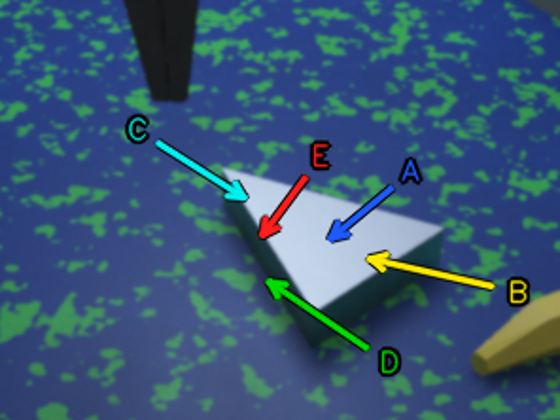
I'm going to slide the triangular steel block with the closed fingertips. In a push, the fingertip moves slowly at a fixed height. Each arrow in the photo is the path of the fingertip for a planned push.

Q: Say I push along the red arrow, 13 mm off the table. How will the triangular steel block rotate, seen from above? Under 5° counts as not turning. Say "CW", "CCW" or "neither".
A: CCW
